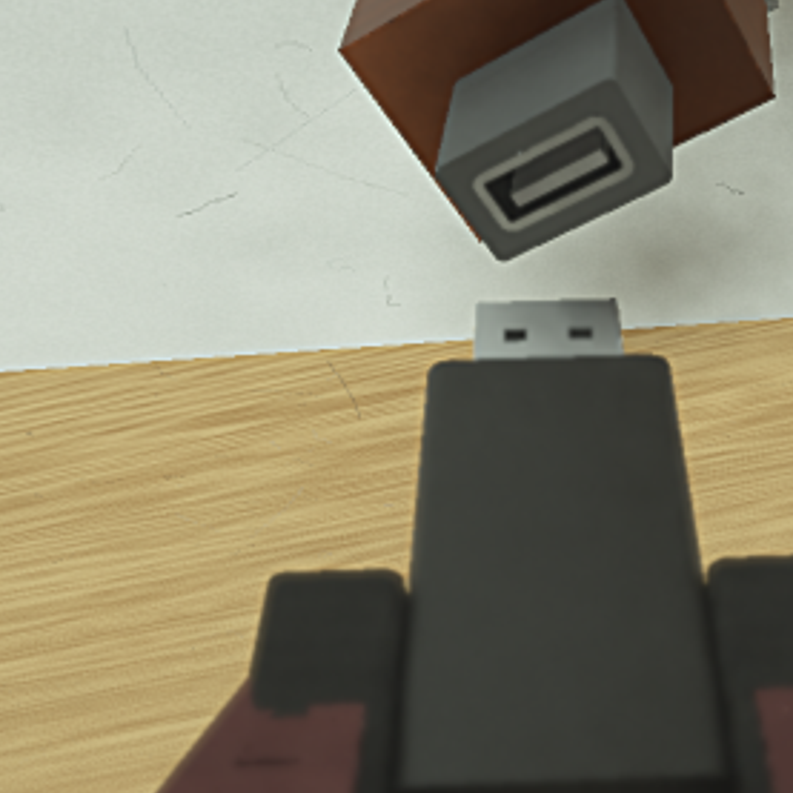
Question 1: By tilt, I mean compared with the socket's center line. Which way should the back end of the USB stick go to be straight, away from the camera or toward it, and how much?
Away from the camera, 7.2 degrees.
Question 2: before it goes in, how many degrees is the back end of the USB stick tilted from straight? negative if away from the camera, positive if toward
+7.2°
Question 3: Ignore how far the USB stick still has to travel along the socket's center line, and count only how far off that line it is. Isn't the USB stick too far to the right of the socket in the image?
Yes
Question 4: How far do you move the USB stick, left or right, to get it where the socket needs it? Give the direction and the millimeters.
1.0 mm left
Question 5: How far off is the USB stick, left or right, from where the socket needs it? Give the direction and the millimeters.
1.0 mm right
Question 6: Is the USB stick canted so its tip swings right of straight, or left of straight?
Left
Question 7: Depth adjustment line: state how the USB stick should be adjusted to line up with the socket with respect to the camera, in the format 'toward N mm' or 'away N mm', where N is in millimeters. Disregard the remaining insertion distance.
toward 4.3 mm
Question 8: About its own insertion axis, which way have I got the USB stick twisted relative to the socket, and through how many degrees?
Clockwise, through 29.7 degrees.
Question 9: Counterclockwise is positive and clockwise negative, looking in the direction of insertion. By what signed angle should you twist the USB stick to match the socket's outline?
+29.7°
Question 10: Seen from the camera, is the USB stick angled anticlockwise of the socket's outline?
No
